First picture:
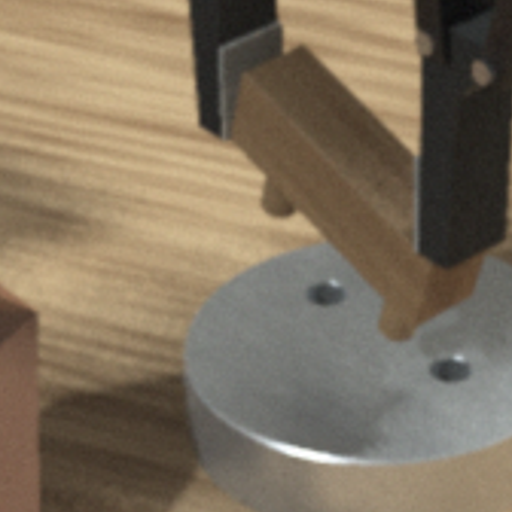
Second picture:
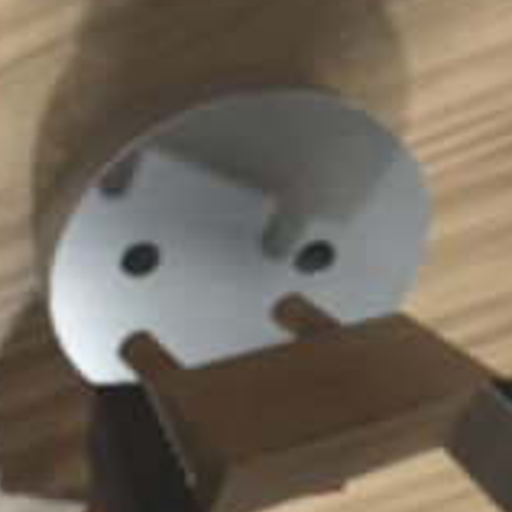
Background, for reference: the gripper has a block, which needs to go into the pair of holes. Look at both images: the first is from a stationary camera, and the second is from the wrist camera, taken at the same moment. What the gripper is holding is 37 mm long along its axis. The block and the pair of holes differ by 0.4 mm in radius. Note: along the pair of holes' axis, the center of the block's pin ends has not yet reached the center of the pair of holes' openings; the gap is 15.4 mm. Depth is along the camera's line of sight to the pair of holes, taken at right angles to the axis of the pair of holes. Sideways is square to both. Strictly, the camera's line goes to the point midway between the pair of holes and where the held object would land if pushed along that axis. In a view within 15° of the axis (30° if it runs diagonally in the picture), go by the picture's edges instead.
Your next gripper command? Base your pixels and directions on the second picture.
Tilt the block's tail end 12 deg left and 16 deg to the near side, pivoting on its leading end. Move the block 10.8 mm right. Then slide it straight in.
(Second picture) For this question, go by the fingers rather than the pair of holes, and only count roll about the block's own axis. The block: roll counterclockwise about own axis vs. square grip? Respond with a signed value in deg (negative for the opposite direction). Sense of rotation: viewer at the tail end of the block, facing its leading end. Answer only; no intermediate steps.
-1
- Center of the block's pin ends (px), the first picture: (336, 266)
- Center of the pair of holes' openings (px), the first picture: (387, 331)
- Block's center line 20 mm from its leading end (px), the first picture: (352, 205)
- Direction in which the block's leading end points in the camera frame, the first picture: [-0.16, 0.57, 0.81]
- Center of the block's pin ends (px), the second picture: (211, 324)
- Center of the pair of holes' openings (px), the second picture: (228, 259)
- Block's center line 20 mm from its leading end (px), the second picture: (285, 387)
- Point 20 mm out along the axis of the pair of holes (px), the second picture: (269, 309)
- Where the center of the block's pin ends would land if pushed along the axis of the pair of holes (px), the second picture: (184, 285)
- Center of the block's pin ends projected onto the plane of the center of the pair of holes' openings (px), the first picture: (337, 327)
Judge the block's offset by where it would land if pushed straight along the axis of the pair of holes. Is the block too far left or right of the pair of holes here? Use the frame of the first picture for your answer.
left
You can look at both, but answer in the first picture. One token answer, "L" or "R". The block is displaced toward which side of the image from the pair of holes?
L
